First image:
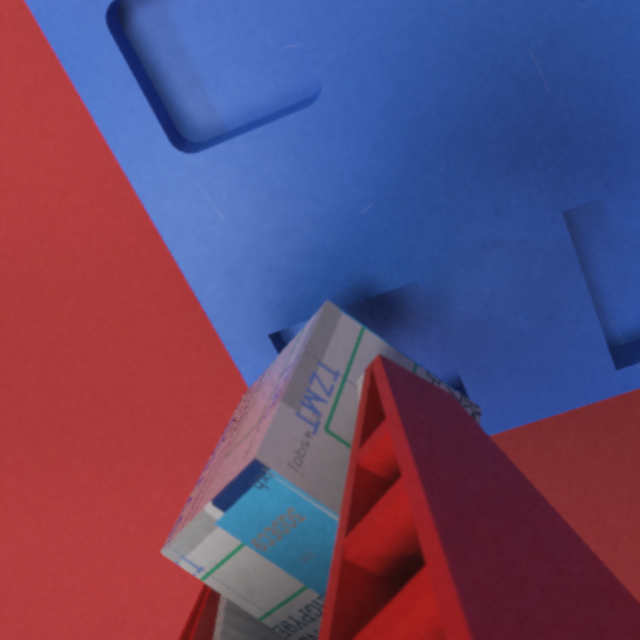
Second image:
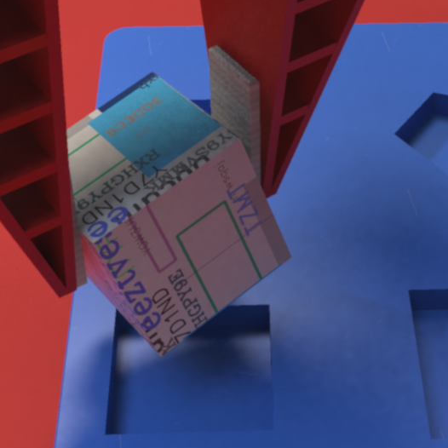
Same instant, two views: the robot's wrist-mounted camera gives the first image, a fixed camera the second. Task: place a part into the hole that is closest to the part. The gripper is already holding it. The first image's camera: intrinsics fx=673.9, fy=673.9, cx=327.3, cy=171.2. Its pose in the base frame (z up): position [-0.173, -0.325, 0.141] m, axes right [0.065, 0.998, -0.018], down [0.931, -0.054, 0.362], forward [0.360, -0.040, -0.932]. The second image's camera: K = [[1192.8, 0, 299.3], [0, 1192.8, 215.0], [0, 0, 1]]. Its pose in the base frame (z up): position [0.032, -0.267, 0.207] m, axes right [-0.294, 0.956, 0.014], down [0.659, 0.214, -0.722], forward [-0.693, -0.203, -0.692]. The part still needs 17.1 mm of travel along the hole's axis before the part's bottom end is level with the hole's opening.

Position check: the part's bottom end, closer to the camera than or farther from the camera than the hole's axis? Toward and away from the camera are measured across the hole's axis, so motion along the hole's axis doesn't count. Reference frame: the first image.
closer
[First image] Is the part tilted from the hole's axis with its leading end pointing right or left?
right
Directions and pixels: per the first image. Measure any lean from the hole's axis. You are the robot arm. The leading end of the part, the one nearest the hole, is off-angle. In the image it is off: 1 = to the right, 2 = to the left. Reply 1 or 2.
1
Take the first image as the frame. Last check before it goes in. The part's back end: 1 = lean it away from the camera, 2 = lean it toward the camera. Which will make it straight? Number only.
2
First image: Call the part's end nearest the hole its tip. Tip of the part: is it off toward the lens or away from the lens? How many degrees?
Toward the lens, 6°
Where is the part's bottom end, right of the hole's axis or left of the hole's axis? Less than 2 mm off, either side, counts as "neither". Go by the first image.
left
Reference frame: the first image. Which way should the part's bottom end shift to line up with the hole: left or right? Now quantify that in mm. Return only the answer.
3.0 mm right
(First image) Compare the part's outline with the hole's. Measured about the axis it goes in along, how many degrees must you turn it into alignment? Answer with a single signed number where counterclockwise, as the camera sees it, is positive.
-34 degrees
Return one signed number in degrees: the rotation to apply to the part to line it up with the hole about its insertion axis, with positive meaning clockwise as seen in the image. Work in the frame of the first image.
34
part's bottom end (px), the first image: (355, 399)
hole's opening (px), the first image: (371, 370)
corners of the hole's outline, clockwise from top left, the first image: (267, 334), (417, 280), (472, 404), (330, 450)
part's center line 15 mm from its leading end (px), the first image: (328, 480)
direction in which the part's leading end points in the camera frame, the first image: [0.29, -0.46, 0.84]
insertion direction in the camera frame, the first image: [0.02, -0.36, 0.93]
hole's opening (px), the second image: (191, 366)
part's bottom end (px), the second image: (186, 267)
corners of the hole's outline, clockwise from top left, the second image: (115, 308), (269, 304), (274, 429), (104, 434)
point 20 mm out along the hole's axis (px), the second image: (185, 290)
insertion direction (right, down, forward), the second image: [-0.01, 0.72, 0.69]
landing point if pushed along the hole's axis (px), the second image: (191, 331)
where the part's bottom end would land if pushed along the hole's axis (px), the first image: (353, 335)
